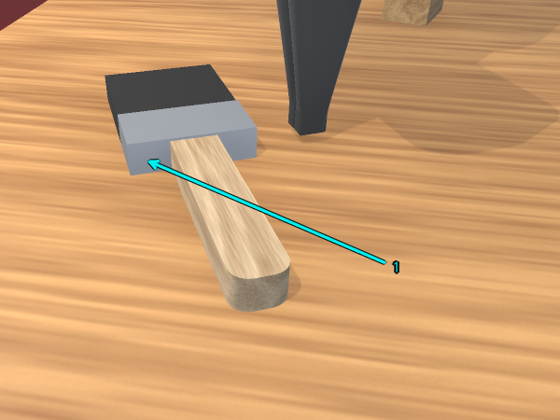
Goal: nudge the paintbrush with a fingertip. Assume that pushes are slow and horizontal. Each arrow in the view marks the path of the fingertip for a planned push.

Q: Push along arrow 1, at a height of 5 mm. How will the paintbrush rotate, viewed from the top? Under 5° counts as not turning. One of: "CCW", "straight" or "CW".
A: CW
